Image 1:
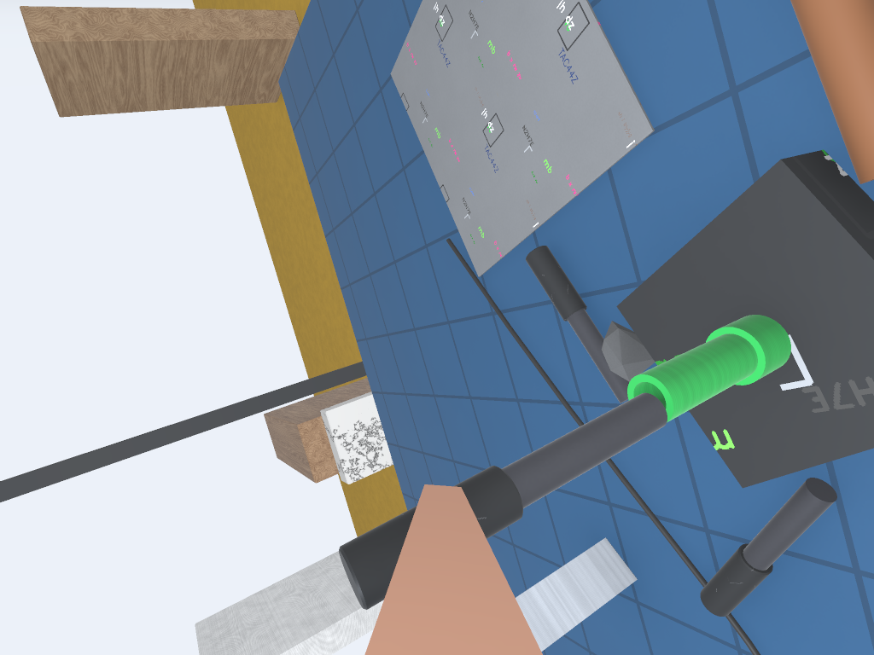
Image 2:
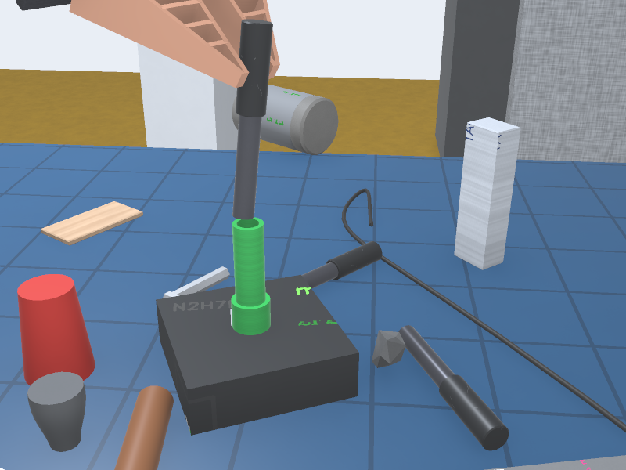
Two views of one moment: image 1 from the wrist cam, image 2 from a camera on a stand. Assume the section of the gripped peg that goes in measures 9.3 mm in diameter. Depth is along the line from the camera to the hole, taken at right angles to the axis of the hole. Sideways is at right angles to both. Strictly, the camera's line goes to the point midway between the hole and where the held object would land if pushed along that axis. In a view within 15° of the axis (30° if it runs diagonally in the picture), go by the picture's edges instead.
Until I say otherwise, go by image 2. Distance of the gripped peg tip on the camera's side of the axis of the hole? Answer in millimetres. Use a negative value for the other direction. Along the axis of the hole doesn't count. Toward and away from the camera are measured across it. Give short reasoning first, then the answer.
Image 2: tip at (243, 215), hole at (248, 223)
Image 1: tip at (651, 410), hole at (649, 399)
Let g be the gap along the axis, d the offset away from image 2's camera, and s the offset to the right in image 2
s ≈ -1.9 mm
In image 2 it looks 3.3 mm out along the axis: 0.91 g + 0.41 d = 3.3
In image 1 it looks 2.5 mm across the axis (down is positive): 0.98 d - 0.22 s = 2.5
Solving: g = 2.7 mm, d = 2.1 mm
So: -2.1

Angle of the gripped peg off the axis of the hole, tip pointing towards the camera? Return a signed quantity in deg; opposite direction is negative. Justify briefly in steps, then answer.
If it were straight, the gripped peg would be seen about 66° from end-on
It's seen about 69° from end-on
Its back end leans 69 - 66 = 3° away from the camera, so its tip points towards the camera
So: 3

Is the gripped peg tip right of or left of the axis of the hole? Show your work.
Tip at (243, 215), hole at (248, 223)
Gap along the axis ≈ 2.6 mm
Pushed straight in, it lands at (243, 221)
Its miss has a component of 4.4 px left
Scale that way ≈ 2.35 px/mm
Offset = 4.4 / 2.35 = 1.9 mm
So: Left

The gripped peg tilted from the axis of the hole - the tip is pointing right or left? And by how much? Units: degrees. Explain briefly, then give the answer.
Tip at (243, 215)
50 mm back along its center line: (251, 100)
If it were straight, that would be at (238, 100)
The difference has a component of 12.7 px right
At about 2.51 px/mm, that's 12.7 / 2.51 = 5.1 mm
Its back end leans asin(5.1 / 50) = 6° that way, so its tip points left
So: Left, 6°
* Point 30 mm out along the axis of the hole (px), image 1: (563, 444)
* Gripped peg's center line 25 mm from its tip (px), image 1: (575, 453)
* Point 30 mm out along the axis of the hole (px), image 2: (245, 156)
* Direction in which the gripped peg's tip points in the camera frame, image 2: [-0.10, 0.92, 0.38]
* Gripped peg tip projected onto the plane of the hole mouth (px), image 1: (658, 406)

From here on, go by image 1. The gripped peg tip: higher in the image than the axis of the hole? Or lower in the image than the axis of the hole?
Lower

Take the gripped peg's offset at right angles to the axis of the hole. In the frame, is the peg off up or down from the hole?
down
